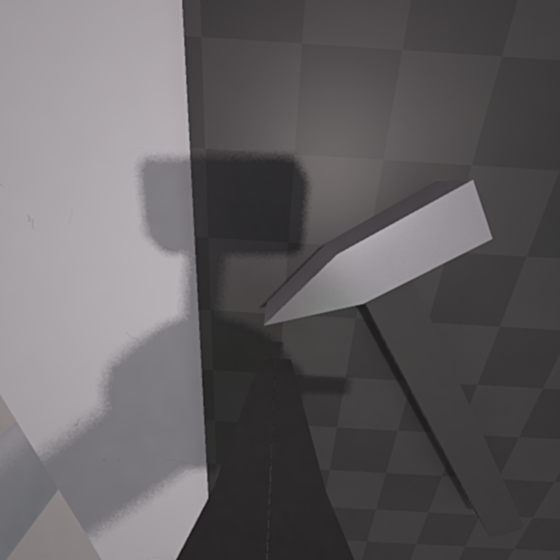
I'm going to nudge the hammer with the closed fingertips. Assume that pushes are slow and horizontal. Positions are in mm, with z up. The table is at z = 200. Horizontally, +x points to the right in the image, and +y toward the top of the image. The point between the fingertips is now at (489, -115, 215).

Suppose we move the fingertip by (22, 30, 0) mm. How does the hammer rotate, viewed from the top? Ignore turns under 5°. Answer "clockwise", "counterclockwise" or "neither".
clockwise
